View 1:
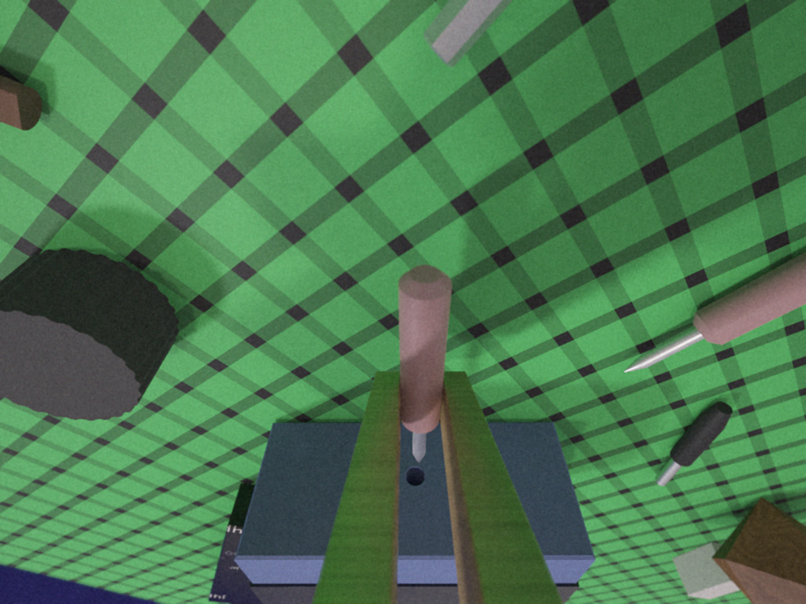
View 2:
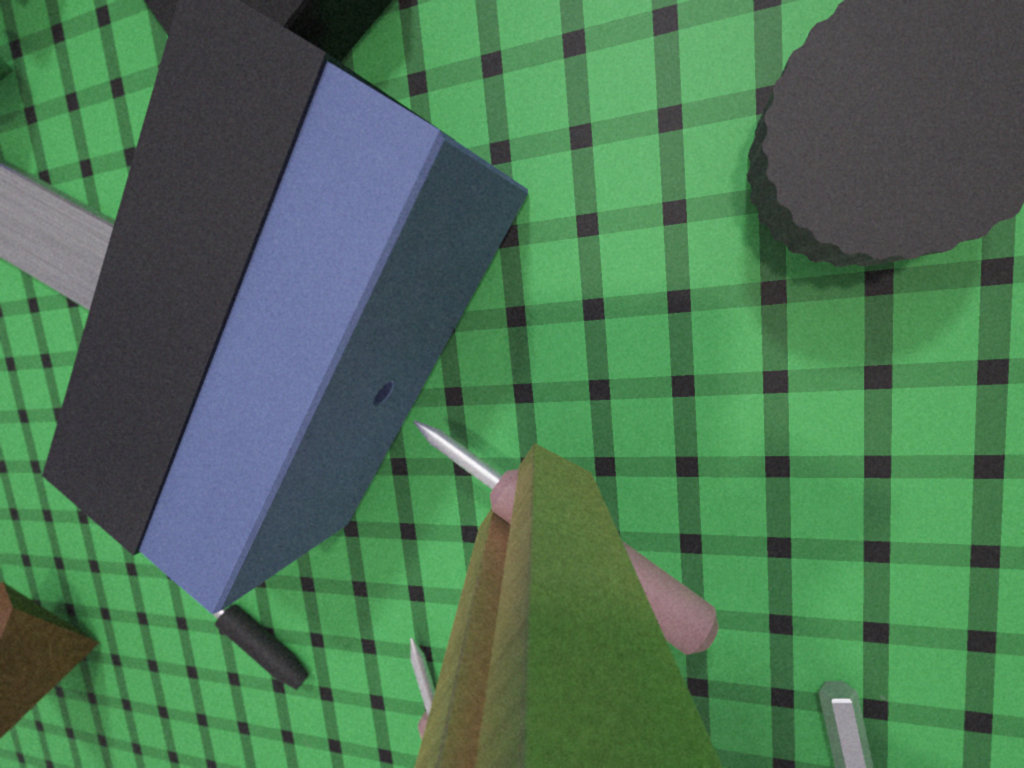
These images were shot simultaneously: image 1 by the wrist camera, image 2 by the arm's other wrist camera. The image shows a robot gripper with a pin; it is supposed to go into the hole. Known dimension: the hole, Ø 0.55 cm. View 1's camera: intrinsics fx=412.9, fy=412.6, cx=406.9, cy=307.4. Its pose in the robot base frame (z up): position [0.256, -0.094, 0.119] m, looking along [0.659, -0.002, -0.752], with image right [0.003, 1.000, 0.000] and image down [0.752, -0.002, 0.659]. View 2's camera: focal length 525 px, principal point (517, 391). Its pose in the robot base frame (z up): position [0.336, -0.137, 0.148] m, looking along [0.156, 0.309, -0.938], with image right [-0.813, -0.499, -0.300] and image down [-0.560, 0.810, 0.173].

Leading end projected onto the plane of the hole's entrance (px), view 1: (418, 475)
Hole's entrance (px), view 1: (415, 475)
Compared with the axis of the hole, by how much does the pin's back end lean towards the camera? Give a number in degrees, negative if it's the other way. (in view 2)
0
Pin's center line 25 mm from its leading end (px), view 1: (420, 409)
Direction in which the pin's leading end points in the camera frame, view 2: [-0.81, -0.56, 0.16]
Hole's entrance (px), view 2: (383, 394)
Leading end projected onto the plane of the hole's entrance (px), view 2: (382, 397)
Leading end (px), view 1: (418, 461)
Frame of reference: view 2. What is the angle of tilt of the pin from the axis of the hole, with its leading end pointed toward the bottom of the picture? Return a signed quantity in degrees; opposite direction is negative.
0
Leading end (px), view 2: (414, 421)
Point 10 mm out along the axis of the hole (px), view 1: (415, 458)
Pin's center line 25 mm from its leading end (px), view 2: (519, 498)
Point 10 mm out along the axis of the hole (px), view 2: (424, 423)
